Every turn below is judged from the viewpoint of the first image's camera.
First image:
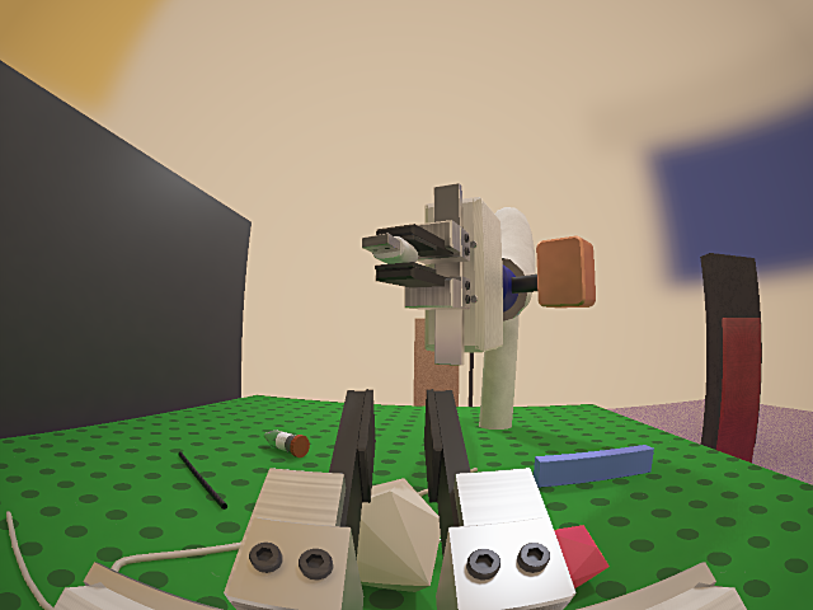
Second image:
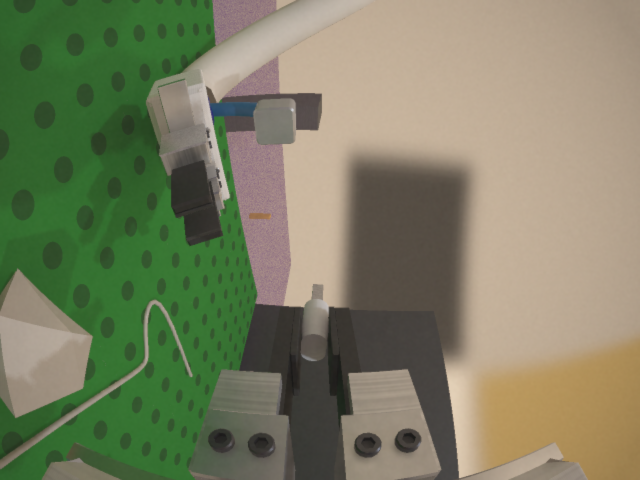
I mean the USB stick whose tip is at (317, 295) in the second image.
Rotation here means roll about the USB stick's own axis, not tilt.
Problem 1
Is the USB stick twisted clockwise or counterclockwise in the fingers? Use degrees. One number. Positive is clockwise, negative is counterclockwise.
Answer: -4
